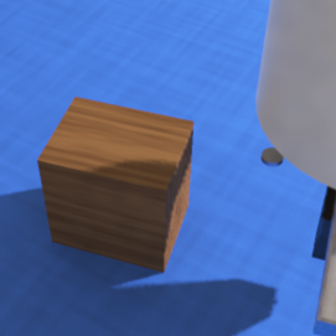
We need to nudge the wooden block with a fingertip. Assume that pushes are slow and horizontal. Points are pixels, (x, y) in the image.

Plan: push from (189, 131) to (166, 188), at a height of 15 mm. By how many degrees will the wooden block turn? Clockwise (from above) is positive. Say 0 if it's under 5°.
42
